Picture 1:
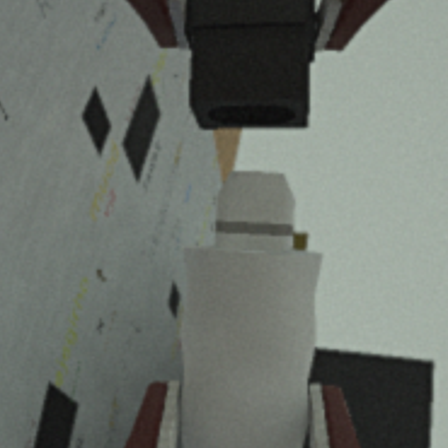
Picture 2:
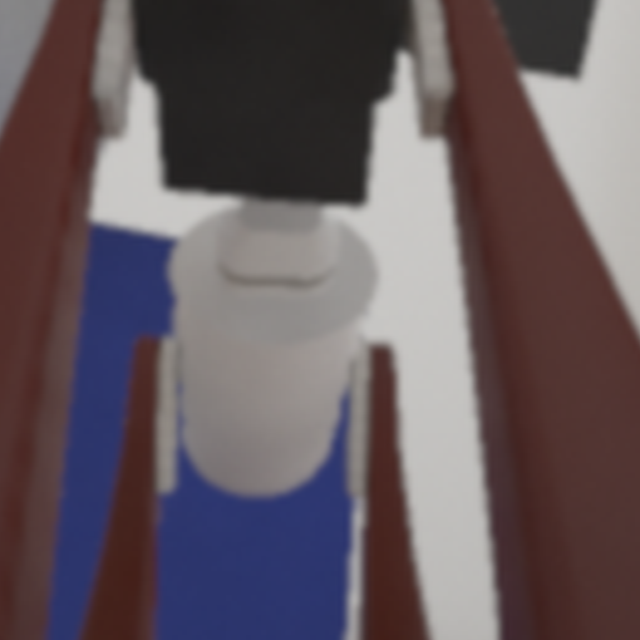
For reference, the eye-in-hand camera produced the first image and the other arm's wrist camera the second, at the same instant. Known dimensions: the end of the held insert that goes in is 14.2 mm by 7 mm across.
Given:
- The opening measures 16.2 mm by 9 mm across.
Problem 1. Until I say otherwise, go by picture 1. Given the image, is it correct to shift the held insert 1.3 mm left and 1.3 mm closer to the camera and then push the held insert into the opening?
Not yet. Tilt the held insert's tail end 2° right and 13° closer to the camera, pivoting on its tip. Roll it 5° counterclockwise, as seen from its tail end. Then make that move, and guide it straight in.
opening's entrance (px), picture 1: (251, 115)
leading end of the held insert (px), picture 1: (257, 172)
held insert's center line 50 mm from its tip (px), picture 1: (243, 430)
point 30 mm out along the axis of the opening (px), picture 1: (248, 273)
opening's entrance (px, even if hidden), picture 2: (270, 153)
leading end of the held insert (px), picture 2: (280, 214)
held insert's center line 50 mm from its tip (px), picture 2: (263, 374)
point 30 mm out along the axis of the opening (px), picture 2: (267, 323)
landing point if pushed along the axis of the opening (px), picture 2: (282, 144)
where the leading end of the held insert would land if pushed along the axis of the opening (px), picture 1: (258, 117)

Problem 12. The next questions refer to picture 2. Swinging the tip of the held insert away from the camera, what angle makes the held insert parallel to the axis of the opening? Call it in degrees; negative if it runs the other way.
13

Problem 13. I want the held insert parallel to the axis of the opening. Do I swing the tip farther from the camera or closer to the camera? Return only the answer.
farther
